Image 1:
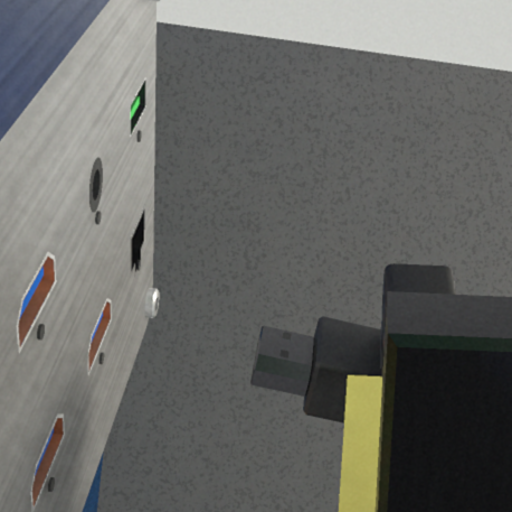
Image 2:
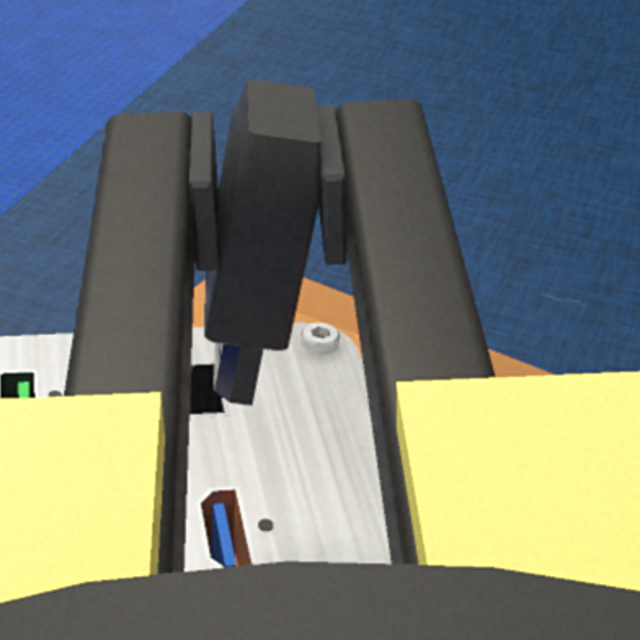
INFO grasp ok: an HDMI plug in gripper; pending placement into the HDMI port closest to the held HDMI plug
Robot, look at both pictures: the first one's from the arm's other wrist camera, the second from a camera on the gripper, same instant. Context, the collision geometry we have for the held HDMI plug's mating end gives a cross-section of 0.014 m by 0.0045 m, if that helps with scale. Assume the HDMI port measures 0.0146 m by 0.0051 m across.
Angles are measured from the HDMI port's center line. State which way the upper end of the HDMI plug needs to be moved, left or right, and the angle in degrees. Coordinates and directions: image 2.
Left, 7 degrees
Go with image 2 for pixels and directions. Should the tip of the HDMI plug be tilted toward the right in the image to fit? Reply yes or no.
yes
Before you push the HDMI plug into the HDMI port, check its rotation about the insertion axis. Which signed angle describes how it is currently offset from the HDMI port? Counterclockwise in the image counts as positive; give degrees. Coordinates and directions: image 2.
-8°
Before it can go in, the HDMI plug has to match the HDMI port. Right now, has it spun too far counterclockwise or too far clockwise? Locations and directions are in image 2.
clockwise
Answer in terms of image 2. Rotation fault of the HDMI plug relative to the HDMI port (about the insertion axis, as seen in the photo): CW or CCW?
CW
